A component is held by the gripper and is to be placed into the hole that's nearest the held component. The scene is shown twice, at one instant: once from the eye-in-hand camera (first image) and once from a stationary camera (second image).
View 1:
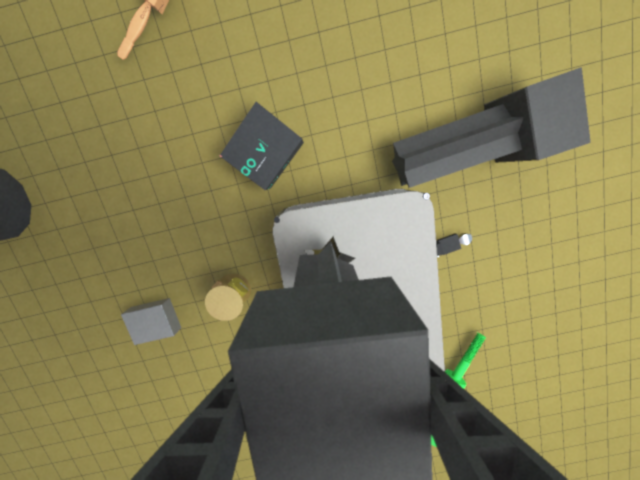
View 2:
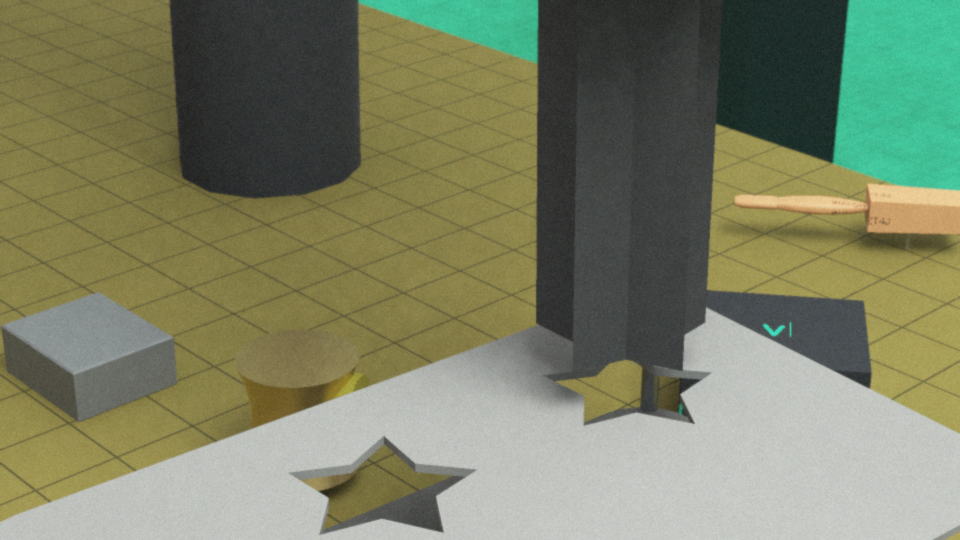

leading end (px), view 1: [324, 268]
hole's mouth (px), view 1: [328, 262]
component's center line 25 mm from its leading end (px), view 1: [325, 280]
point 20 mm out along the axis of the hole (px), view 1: [329, 270]
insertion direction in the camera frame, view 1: [-0.01, -0.23, 0.97]
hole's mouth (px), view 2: [630, 387]
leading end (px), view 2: [622, 336]
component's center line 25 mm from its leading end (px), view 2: [625, 243]
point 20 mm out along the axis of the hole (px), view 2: [633, 315]
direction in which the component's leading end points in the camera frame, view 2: [0.01, 0.90, 0.43]
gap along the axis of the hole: 12.9 mm
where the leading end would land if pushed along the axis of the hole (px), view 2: [620, 382]
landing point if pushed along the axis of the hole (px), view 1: [324, 263]
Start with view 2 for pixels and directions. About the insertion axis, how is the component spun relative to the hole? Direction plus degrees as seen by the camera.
CW 2.5°
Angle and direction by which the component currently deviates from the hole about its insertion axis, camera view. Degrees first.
2.5° clockwise
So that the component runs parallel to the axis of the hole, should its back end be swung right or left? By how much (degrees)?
0.7 deg right
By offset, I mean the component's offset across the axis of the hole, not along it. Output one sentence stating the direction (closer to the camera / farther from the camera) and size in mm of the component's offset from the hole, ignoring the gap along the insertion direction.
The component is 2.5 mm farther from the camera.
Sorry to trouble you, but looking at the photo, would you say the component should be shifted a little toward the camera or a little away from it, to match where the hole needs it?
toward
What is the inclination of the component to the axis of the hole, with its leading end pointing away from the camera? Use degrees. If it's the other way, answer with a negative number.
0.5
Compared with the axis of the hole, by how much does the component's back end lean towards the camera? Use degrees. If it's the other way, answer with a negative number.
0.5
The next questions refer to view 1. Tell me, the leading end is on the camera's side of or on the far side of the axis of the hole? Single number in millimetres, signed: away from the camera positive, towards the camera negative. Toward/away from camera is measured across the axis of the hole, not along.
0.3
